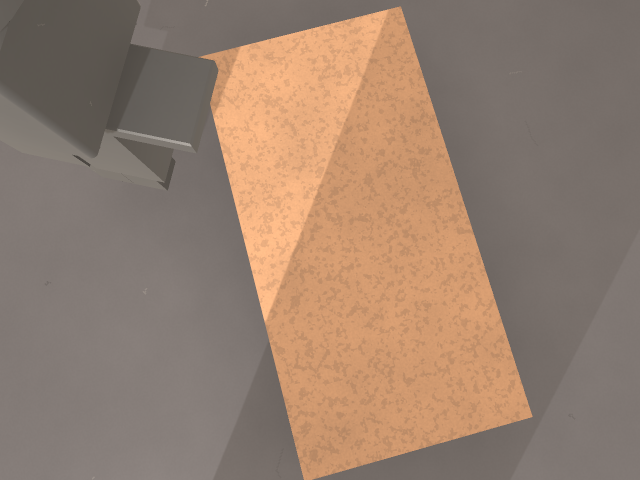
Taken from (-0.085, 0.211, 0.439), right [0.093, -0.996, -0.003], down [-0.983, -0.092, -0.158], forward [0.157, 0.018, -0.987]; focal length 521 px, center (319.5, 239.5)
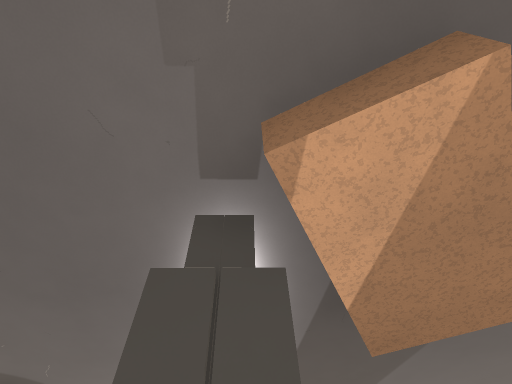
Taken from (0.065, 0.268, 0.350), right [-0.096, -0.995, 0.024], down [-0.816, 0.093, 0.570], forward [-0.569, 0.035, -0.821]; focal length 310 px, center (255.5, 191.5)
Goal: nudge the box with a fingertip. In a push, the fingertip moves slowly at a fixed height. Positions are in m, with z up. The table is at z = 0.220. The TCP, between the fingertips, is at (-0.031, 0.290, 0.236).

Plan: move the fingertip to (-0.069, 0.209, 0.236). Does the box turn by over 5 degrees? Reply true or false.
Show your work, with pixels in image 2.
The push goes from (225, 225) to (384, 264).
In image 2, it goes mostly right.
The center of mass is at (403, 235).
The push's line passes below the center of mass.
Pushing right, below the center of mass, turns it counterclockwise.
Answer: true
